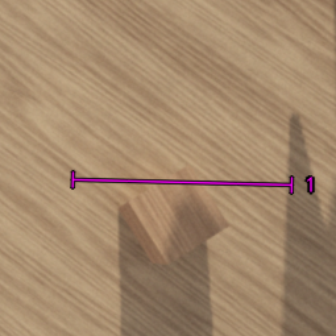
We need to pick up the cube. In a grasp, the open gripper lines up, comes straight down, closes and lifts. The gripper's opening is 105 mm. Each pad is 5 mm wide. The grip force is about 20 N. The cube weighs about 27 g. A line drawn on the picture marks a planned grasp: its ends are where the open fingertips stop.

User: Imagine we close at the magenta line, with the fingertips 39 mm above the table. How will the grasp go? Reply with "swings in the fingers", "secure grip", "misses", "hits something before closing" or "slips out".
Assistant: misses
